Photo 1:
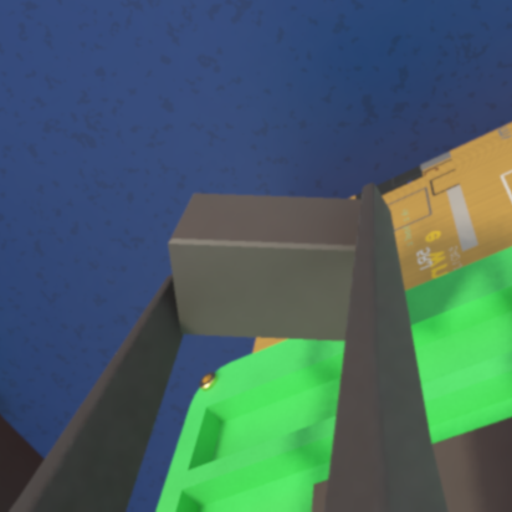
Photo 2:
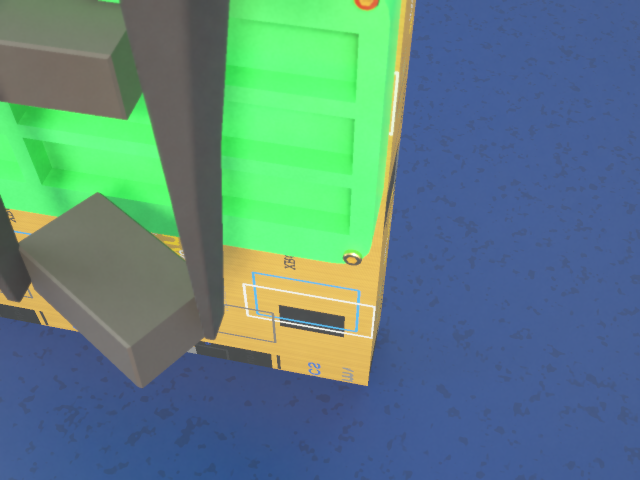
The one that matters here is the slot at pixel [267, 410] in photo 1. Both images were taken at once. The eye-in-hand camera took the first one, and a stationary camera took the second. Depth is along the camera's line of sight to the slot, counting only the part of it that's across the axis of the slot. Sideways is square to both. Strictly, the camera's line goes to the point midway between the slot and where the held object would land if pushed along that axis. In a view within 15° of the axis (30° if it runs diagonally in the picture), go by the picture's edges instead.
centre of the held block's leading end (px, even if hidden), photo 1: [286, 310]
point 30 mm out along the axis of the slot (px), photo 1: [205, 335]
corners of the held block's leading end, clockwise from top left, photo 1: [205, 282], [377, 289], [378, 342], [185, 334]
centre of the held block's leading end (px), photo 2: [158, 257]
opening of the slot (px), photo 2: [271, 200]
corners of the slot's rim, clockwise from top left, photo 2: [190, 163], [351, 188], [349, 235], [199, 210]
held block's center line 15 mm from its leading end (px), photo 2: [114, 289]
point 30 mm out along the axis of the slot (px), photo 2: [244, 280]
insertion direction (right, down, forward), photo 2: [0.21, -0.76, 0.62]
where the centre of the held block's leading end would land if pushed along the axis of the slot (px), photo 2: [191, 181]
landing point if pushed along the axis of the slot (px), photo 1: [344, 388]
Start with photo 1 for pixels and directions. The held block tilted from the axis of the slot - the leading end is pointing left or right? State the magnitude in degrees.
23° left
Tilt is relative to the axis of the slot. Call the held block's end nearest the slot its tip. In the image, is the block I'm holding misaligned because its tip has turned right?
No
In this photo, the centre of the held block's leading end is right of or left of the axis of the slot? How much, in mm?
18.9 mm right
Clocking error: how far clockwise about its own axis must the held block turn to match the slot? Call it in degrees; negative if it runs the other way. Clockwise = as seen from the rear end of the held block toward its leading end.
-1
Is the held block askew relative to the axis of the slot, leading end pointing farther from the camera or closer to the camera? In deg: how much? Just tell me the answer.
19° farther
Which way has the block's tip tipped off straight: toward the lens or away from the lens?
Away from the lens, by 19°.
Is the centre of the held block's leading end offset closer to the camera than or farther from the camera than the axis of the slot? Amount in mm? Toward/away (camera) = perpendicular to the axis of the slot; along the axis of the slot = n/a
15.7 mm closer
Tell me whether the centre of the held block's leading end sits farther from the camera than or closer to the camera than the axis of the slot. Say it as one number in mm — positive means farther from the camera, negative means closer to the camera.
-15.7
